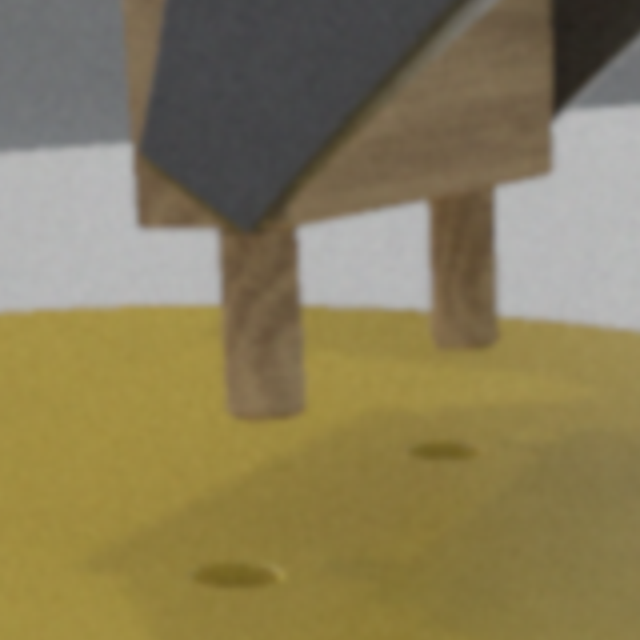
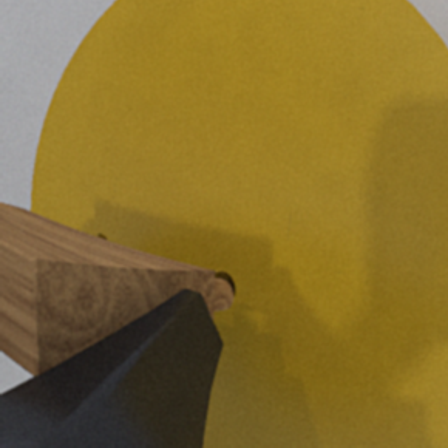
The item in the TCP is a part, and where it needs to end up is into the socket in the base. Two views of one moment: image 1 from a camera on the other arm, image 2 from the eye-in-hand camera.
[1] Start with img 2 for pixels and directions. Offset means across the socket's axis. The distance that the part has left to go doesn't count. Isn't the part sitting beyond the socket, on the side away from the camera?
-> No
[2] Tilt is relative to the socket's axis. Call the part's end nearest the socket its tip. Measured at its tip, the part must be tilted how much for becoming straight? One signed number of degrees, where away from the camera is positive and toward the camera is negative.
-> -4.7°
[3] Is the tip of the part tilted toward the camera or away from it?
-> away
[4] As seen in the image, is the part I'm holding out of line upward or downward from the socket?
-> downward
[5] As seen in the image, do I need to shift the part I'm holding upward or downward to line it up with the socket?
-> upward
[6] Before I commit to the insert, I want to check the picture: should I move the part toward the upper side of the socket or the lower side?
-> Move it toward the upper side in the picture.
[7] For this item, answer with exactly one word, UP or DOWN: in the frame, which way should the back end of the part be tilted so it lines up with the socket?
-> DOWN
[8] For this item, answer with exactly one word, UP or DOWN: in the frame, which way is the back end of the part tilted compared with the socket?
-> UP
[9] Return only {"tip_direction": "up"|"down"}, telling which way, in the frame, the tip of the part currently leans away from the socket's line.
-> {"tip_direction": "down"}
